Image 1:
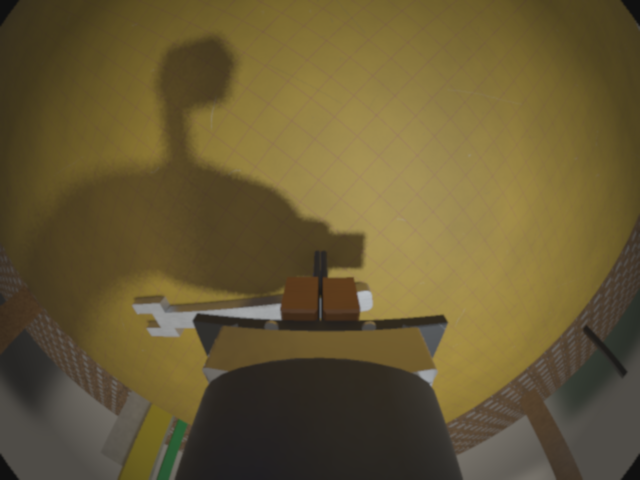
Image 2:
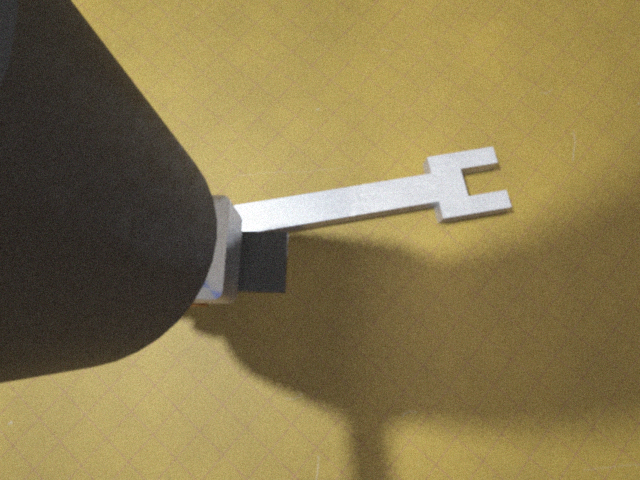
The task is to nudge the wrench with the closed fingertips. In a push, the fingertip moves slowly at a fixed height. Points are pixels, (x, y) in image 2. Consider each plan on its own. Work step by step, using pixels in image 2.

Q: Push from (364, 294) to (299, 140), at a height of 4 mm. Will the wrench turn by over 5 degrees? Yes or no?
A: Center of mass: (341, 205)
Looking along the push, its line passes 8 mm left of the center of mass.
Pushing on the left turns it clockwise.
Answer: Yes

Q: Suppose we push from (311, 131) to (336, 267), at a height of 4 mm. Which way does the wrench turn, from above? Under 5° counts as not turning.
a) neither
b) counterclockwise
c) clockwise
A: Center of mass: (341, 205)
Looking along the push, its line passes 9 mm right of the center of mass.
Pushing on the right turns it counterclockwise.
Answer: b

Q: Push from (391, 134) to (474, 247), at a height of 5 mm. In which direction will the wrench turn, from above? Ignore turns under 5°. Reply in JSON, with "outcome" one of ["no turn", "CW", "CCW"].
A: Center of mass: (341, 205)
Looking along the push, its line passes 48 mm left of the center of mass.
Pushing on the left turns it clockwise.
Answer: {"outcome": "CW"}

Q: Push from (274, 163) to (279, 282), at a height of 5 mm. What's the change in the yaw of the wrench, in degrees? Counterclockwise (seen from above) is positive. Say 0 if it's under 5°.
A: Center of mass: (341, 205)
Looking along the push, its line passes 36 mm right of the center of mass.
Pushing on the right turns it counterclockwise.
Answer: 30

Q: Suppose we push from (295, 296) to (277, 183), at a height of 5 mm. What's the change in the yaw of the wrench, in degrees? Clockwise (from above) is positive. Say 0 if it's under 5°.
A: Center of mass: (341, 205)
Looking along the push, its line passes 33 mm left of the center of mass.
Pushing on the left turns it clockwise.
Answer: 22

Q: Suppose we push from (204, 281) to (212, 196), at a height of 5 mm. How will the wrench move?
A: Center of mass: (341, 205)
Looking along the push, its line passes 72 mm left of the center of mass.
Pushing on the left turns it clockwise.
Answer: It slides, and turns clockwise by about 15° (seen from above).

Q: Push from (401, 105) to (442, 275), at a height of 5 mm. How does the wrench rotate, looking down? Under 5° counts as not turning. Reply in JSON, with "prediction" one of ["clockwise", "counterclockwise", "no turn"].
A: Center of mass: (341, 205)
Looking along the push, its line passes 46 mm left of the center of mass.
Pushing on the left turns it clockwise.
Answer: {"prediction": "clockwise"}

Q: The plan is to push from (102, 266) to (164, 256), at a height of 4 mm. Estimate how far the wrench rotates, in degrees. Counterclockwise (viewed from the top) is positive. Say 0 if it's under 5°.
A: Center of mass: (341, 205)
Looking along the push, its line passes 12 mm right of the center of mass.
The fingertip meets that side 63° from head-on, so it slides along it, and the force ends up near the center of mass.
Answer: 0
